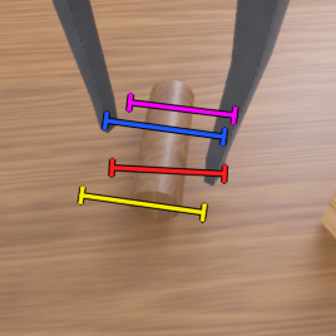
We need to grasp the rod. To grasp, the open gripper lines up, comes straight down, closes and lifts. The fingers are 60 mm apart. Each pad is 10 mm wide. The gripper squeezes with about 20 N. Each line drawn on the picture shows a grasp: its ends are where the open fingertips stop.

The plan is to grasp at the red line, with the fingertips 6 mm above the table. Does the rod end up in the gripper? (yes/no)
yes
